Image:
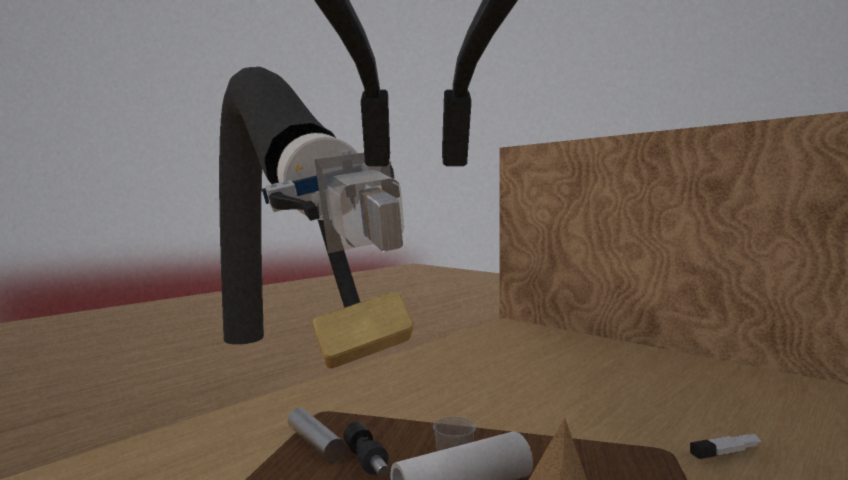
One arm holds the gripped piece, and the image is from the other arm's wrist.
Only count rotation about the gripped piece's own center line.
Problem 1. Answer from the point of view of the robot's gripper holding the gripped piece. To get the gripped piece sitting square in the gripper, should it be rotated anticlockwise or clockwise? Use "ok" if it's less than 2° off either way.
clockwise

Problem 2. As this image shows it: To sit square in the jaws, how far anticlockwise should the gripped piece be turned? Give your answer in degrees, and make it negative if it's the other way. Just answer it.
4.9

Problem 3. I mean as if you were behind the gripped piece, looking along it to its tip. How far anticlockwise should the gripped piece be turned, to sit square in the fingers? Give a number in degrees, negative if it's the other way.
-4.9

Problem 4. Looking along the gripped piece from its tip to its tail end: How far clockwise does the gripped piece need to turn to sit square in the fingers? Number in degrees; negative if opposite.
-4.9
